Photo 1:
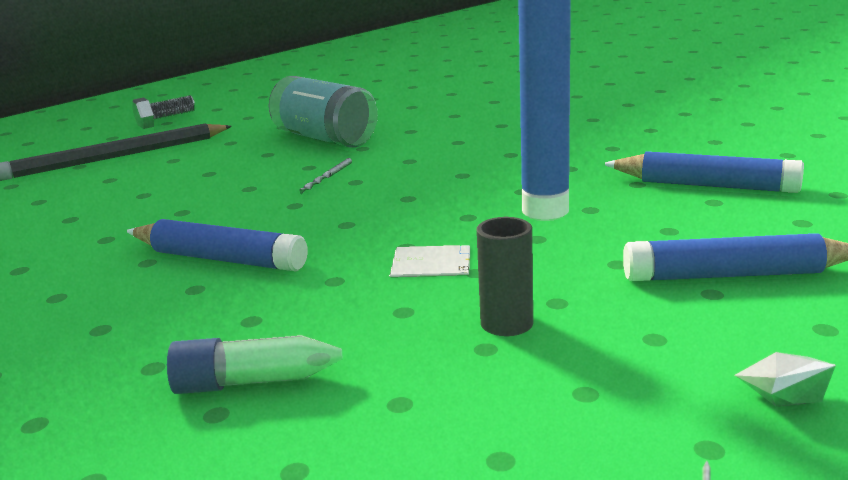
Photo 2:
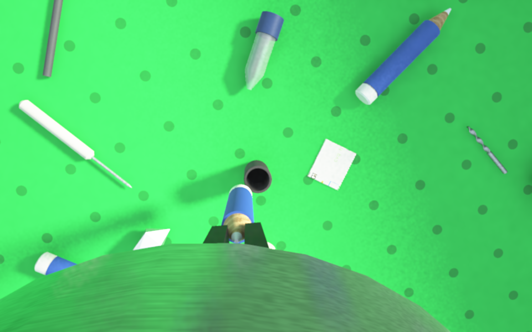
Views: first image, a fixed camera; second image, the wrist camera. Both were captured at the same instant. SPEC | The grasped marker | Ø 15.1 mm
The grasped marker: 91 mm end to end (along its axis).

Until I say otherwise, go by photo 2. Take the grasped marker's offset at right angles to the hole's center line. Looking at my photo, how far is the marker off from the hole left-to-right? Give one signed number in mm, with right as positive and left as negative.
-11.6 mm
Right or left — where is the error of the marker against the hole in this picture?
Left
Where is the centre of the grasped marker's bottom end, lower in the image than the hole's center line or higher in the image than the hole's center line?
Lower
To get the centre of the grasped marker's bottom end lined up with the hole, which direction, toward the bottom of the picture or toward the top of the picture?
Up
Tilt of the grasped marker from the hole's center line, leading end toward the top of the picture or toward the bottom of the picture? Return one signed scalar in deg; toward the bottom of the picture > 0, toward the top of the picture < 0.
0
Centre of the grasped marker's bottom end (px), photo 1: [545, 213]
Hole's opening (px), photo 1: [504, 227]
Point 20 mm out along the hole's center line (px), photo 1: [502, 171]
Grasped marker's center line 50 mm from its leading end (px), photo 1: [544, 59]
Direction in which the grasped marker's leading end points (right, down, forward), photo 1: [0.07, 0.91, 0.42]
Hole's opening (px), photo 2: [258, 179]
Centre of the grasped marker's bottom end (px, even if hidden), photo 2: [240, 195]
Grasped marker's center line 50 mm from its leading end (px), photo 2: [238, 215]
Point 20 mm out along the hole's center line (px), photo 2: [259, 184]
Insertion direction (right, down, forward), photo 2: [-0.05, -0.12, 0.99]
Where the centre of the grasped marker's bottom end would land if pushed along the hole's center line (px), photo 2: [240, 193]
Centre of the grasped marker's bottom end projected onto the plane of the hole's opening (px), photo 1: [545, 233]
